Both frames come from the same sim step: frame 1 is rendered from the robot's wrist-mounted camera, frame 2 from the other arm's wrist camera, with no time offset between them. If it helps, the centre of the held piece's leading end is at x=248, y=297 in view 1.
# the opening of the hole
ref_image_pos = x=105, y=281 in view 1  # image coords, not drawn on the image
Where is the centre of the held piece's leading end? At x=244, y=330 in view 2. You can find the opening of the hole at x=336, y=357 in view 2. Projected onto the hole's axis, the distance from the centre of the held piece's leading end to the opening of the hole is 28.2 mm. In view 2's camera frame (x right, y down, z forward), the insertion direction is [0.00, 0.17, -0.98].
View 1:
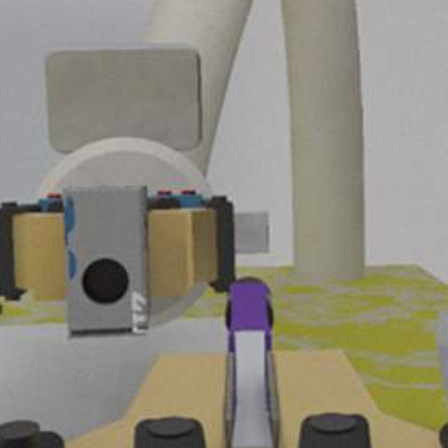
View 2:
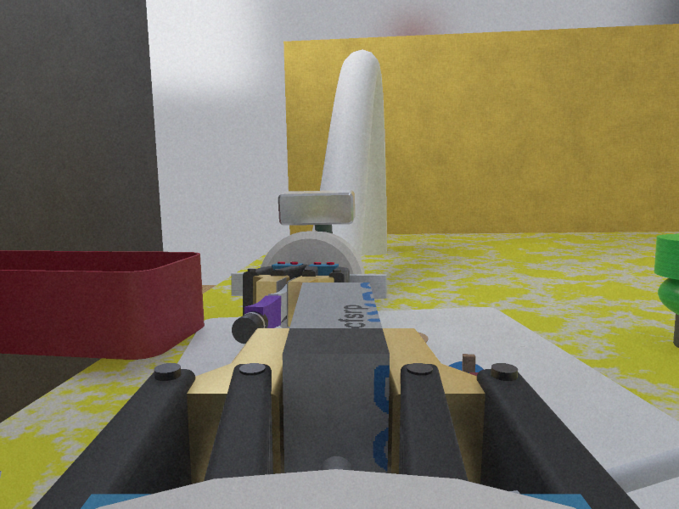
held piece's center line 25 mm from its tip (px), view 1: x=249, y=334
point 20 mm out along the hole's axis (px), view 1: x=99, y=291
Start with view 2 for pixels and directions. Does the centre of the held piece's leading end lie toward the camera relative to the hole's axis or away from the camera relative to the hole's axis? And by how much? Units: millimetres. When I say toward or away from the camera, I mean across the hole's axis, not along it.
9.9 mm away
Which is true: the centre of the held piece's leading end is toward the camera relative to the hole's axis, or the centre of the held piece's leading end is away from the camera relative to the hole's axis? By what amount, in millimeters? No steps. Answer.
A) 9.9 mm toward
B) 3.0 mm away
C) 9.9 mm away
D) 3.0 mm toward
C
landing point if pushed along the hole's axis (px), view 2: x=227, y=362
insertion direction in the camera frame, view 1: [-0.10, -0.04, 0.99]
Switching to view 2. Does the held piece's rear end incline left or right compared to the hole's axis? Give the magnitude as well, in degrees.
7° right
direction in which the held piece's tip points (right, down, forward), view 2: [-0.09, 0.04, -1.00]
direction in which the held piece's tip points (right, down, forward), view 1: [-0.01, -0.17, 0.98]
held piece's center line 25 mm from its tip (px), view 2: x=261, y=318
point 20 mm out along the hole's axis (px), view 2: x=336, y=334
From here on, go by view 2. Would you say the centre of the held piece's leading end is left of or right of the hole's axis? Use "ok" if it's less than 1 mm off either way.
left
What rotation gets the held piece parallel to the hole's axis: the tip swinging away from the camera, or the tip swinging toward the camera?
away
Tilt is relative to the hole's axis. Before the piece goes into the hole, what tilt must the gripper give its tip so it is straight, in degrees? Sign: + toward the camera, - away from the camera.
-6°
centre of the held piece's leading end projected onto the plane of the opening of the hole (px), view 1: x=238, y=283
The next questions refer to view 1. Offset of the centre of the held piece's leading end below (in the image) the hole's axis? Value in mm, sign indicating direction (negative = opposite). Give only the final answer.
+0.6
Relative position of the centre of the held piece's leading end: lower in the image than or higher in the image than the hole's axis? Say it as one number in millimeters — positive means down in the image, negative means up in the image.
+0.6
